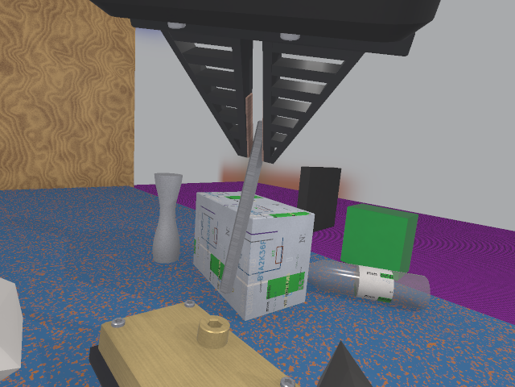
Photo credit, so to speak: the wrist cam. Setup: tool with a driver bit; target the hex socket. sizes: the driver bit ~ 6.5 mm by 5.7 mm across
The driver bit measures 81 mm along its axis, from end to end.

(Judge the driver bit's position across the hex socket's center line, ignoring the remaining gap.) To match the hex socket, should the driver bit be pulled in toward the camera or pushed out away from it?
Pulled in

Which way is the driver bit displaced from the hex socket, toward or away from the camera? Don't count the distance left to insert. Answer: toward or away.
away

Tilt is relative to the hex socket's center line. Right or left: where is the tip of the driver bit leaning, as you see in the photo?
left

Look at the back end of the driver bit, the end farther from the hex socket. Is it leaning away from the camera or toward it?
Toward it

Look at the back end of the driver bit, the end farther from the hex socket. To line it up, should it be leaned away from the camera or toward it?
Away

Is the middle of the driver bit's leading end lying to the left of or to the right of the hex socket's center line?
Right

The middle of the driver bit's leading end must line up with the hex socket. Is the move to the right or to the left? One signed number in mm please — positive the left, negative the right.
2.5

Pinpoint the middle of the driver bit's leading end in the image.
(225, 290)

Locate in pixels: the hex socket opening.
(214, 323)

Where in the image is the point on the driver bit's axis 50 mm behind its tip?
(249, 189)

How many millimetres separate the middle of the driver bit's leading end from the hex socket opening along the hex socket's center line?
15.5 mm

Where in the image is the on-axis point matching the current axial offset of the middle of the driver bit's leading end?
(219, 291)

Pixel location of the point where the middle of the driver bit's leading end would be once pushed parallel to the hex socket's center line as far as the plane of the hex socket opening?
(220, 321)

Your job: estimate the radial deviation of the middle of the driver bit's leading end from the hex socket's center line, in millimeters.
3.3 mm
